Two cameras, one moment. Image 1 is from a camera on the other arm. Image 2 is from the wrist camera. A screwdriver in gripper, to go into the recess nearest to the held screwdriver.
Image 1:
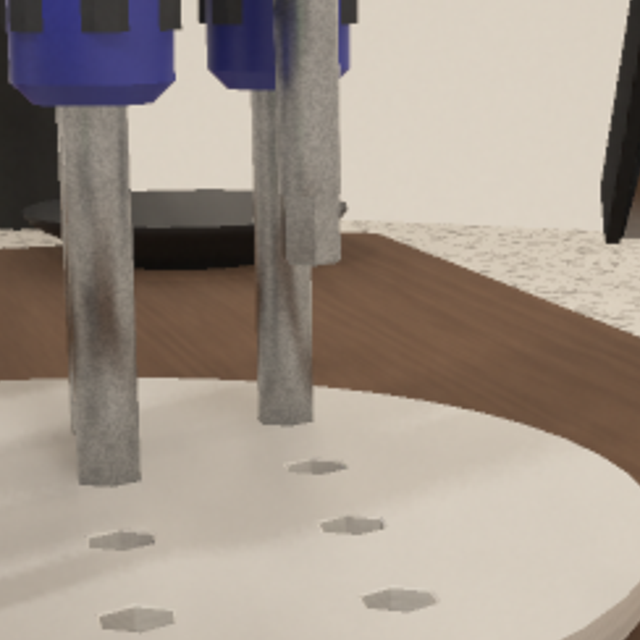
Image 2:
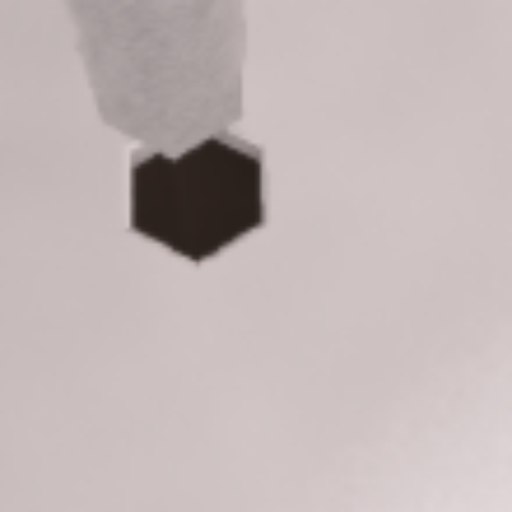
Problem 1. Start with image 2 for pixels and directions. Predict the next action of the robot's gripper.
It's lined up and straight, so slide it straight in.
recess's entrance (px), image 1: (315, 465)
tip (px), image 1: (311, 261)
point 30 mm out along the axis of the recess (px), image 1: (312, 267)
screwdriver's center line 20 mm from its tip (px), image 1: (308, 123)
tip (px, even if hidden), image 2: (172, 81)
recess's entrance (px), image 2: (195, 186)
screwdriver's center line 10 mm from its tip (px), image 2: (163, 41)
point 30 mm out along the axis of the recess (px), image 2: (175, 83)
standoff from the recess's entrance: 30.8 mm
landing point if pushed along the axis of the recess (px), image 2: (193, 188)
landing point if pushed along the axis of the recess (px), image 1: (314, 466)
